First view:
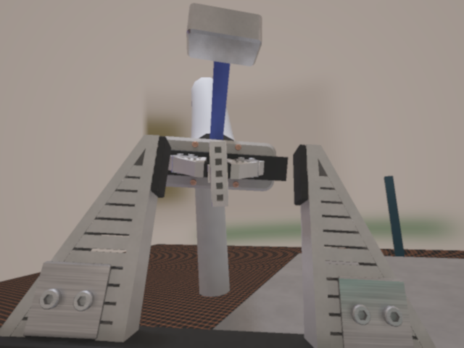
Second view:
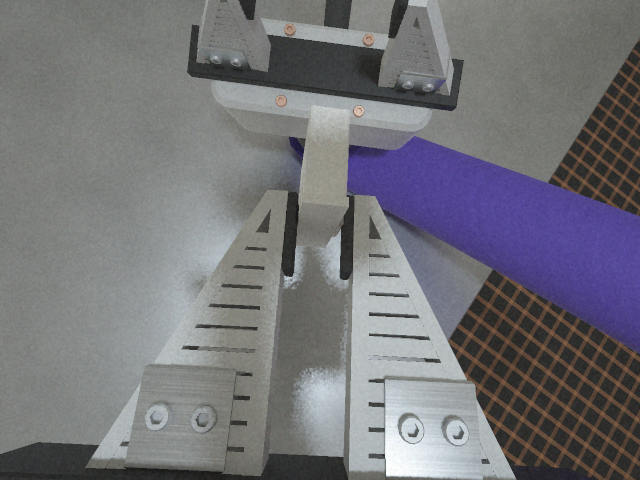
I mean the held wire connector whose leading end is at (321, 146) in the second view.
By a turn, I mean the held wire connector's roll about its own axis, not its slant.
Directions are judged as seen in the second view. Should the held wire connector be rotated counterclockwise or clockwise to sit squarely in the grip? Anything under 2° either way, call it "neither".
counterclockwise
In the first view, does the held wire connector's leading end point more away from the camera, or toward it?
toward
